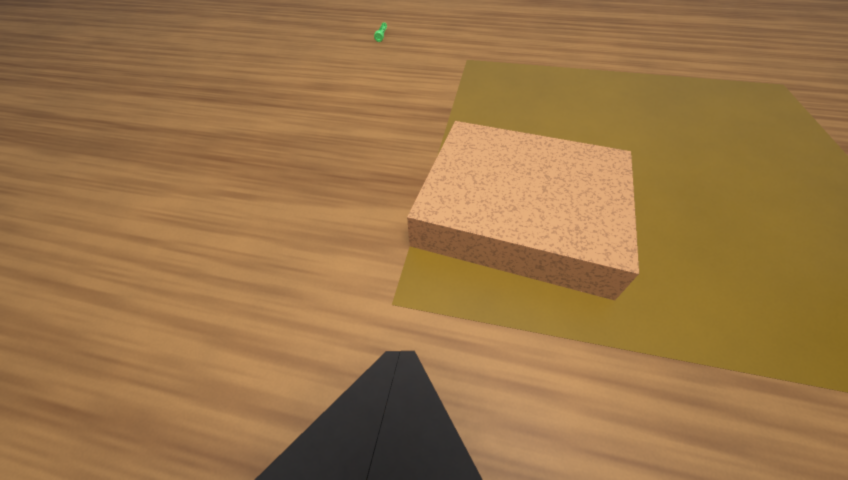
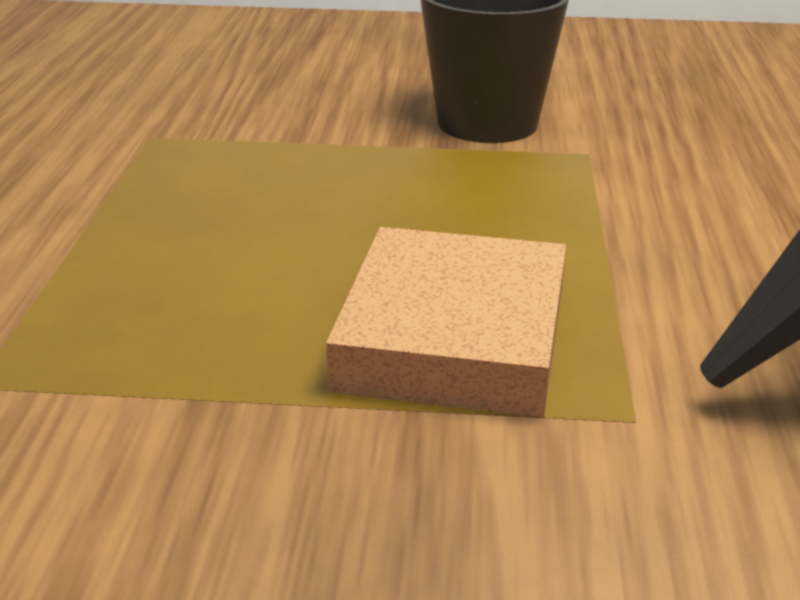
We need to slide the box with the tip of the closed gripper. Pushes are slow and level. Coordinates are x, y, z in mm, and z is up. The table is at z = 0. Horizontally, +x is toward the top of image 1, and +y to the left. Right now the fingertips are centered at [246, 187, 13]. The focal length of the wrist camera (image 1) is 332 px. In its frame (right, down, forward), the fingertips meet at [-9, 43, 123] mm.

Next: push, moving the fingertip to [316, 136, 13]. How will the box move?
It slides along with almost no turn.

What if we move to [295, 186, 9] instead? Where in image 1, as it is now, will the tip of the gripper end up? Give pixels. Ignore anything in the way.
[409, 255]
